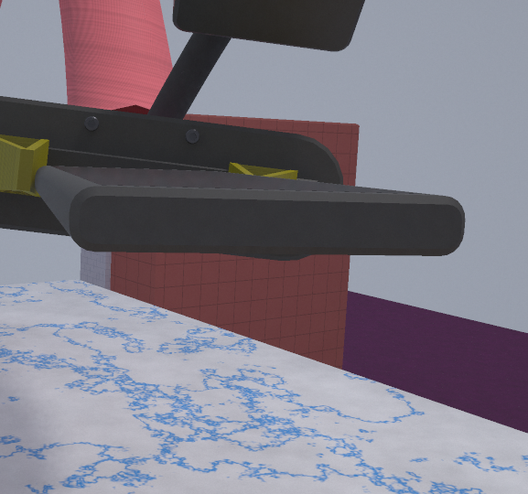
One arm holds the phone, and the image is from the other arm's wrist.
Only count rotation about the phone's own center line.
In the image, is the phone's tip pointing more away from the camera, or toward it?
Toward

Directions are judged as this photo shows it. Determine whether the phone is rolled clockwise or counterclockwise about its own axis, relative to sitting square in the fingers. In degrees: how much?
Counterclockwise, 5°

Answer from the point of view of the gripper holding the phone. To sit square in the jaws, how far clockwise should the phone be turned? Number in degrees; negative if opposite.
-5

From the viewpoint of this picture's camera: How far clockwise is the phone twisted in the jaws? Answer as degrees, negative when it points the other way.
-5

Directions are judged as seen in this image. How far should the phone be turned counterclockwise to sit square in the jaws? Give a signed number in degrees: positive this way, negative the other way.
-5
